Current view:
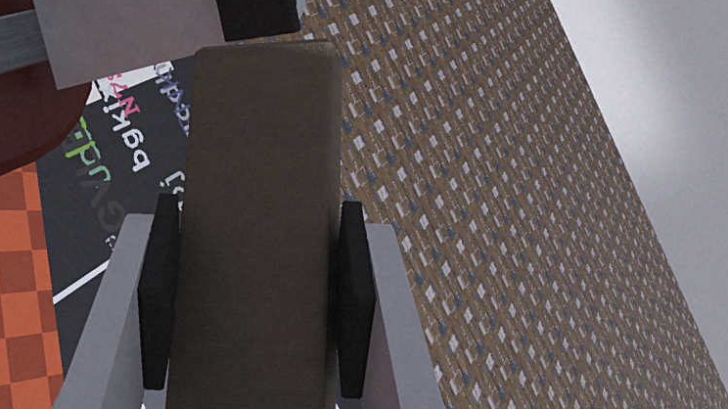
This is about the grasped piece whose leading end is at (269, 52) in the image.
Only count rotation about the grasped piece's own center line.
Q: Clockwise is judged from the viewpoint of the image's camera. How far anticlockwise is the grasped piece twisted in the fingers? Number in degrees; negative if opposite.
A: 16
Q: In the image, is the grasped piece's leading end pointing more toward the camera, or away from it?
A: away
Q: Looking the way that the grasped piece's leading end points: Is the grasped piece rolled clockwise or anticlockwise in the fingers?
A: anticlockwise
